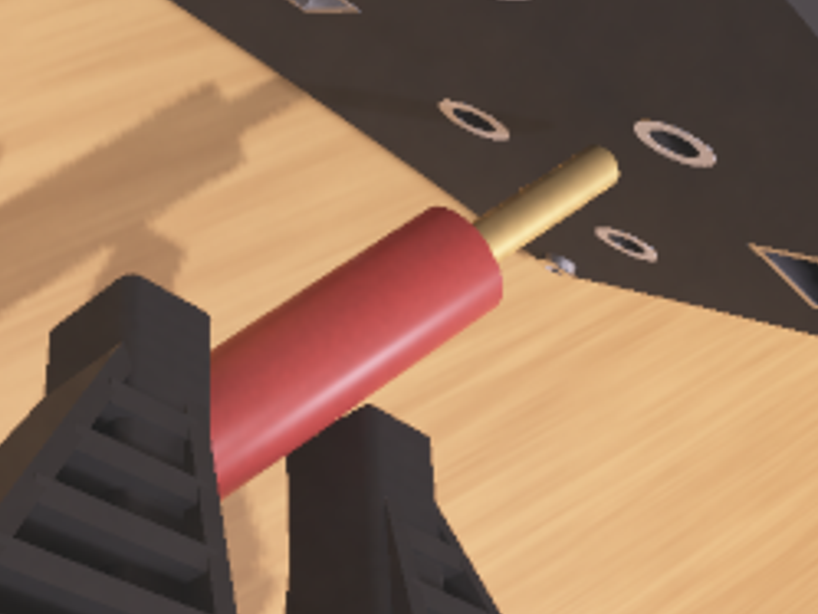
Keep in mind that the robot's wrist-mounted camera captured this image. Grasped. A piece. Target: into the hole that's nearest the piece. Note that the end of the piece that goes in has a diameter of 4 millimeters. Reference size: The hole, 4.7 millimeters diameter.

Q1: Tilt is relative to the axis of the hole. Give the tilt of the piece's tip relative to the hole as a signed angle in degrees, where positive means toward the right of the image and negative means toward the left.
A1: +24°
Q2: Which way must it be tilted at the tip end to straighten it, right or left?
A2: left
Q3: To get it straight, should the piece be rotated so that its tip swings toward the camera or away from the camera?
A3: Toward the camera
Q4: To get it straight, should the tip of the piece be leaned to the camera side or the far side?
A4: Lean it 25° to the camera side.
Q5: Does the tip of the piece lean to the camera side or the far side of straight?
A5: It leans to the far side, by 25°.
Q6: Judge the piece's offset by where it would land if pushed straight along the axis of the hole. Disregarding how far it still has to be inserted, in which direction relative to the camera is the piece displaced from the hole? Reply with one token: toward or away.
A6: away
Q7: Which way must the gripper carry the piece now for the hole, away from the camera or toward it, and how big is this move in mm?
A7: Toward the camera, 4.9 mm.
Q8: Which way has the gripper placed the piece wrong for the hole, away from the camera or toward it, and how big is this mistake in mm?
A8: Away from the camera, 4.9 mm.
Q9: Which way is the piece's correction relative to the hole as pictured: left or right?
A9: Right
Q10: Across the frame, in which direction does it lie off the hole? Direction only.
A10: left
